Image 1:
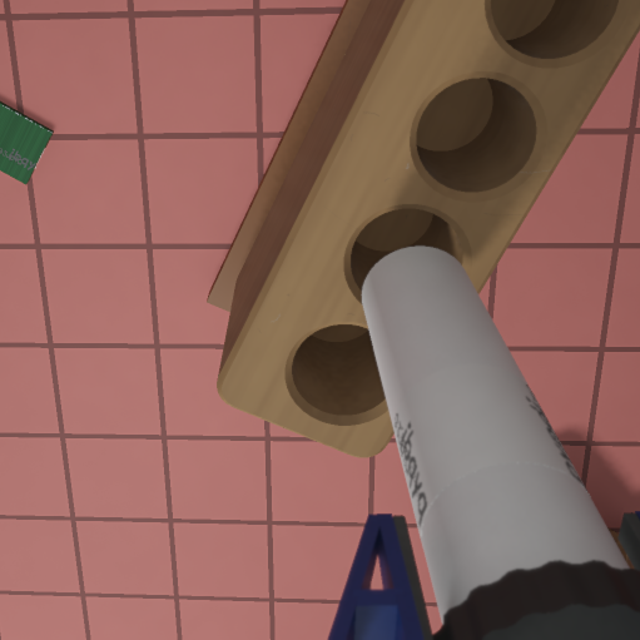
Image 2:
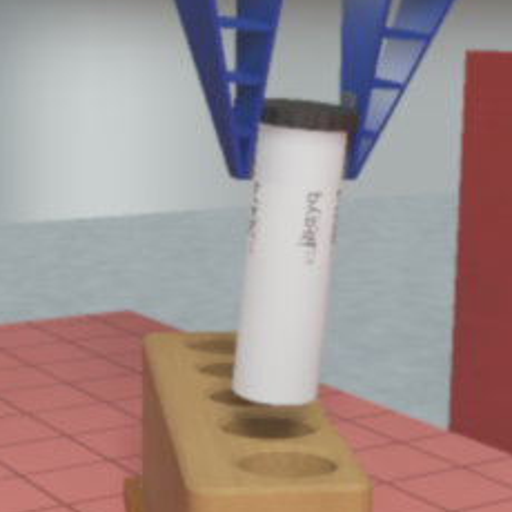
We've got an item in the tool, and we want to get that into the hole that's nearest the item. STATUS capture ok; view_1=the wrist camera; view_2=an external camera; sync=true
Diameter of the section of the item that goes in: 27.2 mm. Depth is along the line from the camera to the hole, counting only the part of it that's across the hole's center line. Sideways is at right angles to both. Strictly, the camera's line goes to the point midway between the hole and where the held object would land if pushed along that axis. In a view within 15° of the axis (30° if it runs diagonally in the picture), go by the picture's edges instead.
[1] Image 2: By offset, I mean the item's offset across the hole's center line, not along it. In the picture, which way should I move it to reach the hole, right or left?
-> left
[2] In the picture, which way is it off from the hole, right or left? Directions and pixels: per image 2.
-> right
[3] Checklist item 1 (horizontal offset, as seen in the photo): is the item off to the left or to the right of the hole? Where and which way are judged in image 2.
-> Right
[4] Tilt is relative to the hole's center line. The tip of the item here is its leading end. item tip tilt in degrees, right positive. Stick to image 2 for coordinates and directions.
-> -4.7
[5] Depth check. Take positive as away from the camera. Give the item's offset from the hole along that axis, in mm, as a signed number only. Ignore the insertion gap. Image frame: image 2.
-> -2
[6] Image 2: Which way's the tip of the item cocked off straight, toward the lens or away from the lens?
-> Away
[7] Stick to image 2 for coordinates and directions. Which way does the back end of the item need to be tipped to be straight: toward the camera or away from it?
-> The back end needs to be tipped away from the camera.
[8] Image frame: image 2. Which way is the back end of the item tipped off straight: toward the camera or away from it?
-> The back end is tipped toward the camera.
